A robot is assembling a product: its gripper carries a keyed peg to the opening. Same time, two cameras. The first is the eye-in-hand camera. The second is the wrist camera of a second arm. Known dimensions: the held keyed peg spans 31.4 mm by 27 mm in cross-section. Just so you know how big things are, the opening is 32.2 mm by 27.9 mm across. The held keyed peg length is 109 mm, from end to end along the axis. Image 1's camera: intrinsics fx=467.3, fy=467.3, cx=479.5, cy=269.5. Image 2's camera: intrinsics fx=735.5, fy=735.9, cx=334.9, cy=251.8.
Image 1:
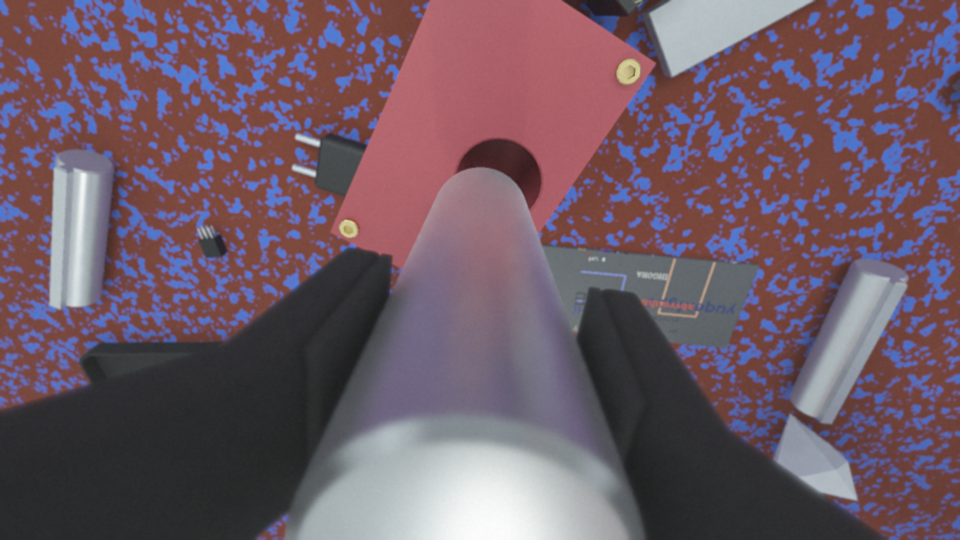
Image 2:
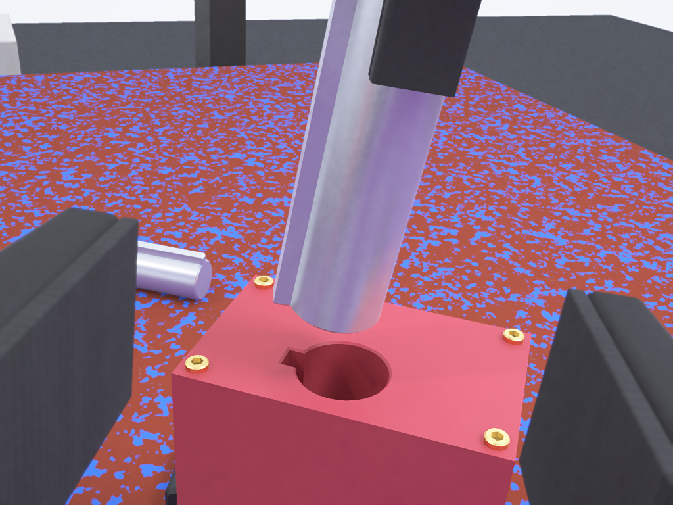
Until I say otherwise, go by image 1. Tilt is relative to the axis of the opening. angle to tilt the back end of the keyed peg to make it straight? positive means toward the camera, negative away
-8.2°
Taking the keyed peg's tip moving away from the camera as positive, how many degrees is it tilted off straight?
8.2°
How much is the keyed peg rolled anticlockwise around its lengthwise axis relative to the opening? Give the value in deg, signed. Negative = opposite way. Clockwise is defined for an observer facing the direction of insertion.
21.7
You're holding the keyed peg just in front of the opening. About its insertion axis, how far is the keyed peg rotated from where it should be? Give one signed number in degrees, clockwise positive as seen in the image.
-21.7°
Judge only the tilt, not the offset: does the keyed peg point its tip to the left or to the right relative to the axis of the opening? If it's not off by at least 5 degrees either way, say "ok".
ok
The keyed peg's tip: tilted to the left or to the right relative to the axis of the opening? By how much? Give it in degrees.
Left, 2.6 degrees
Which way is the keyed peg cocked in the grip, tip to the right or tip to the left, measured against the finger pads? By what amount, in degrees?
Left, 3.8 degrees
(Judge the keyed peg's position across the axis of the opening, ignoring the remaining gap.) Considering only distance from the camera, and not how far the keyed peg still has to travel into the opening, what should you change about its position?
Move it closer to the camera
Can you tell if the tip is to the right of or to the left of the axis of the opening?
Left
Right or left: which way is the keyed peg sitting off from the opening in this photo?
left
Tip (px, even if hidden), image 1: [480, 213]
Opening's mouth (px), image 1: [498, 183]
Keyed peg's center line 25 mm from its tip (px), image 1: [479, 239]
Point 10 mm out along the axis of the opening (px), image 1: [496, 193]
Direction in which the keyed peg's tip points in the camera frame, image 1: [0.01, -0.36, 0.93]
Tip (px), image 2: [333, 307]
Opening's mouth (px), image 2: [342, 368]
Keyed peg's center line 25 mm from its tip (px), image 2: [352, 232]
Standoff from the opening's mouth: 19.0 mm
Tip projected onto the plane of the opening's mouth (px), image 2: [329, 361]
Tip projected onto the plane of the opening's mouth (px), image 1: [484, 192]
